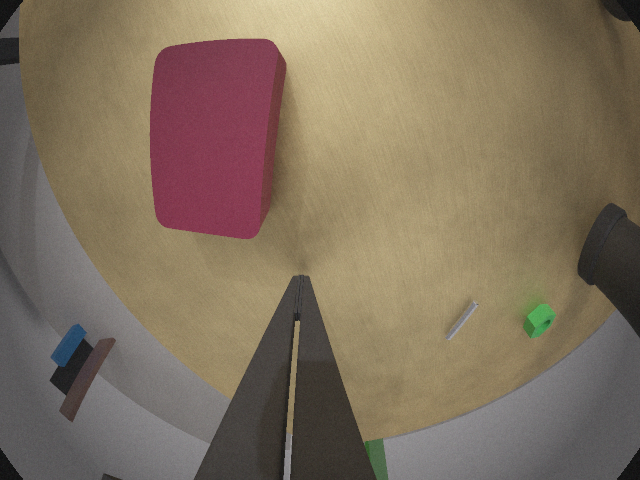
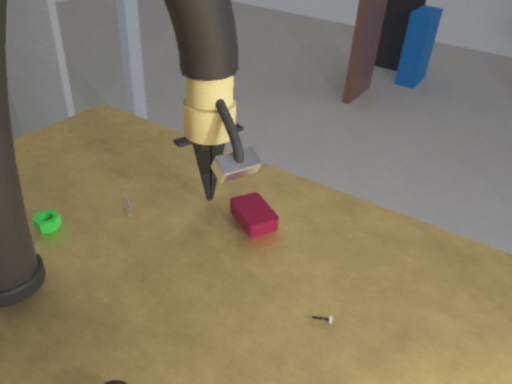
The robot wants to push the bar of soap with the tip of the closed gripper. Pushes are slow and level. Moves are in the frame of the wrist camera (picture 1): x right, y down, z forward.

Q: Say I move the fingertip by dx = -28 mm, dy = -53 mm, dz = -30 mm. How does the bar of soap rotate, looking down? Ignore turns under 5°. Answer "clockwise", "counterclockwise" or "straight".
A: straight

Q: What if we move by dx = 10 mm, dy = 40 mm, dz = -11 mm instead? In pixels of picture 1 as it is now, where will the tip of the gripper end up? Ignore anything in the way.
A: (320, 356)

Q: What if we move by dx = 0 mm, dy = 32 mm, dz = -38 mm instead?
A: (295, 367)
